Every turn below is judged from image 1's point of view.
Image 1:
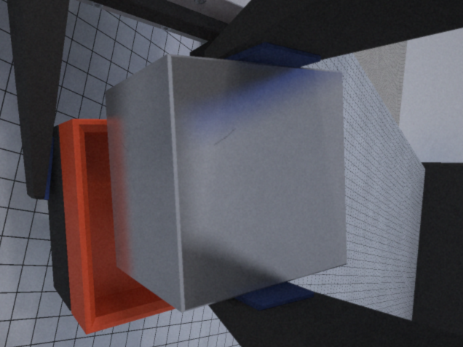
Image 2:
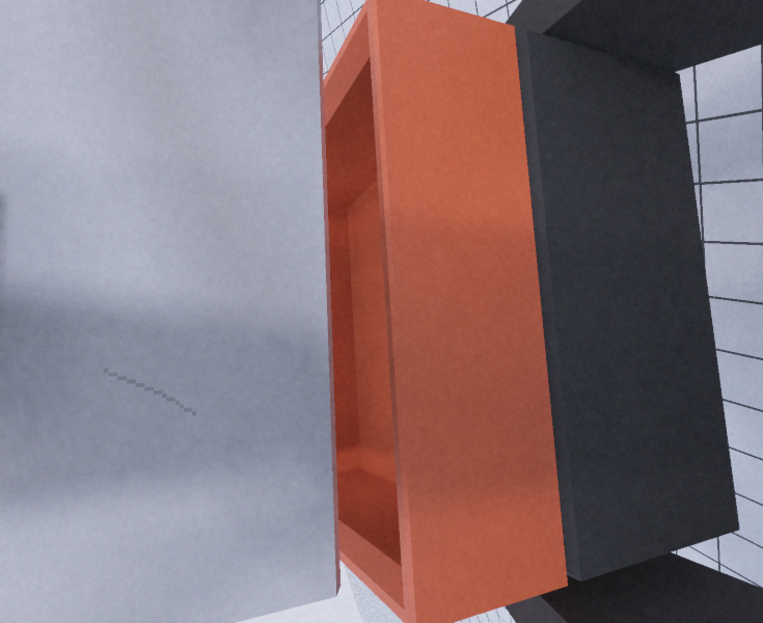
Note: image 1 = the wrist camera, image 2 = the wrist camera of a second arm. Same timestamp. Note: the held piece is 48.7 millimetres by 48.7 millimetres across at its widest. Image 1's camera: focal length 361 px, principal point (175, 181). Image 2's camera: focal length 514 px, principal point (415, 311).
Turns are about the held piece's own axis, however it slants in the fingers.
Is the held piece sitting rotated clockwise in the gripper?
no

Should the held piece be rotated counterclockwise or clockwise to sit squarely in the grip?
clockwise
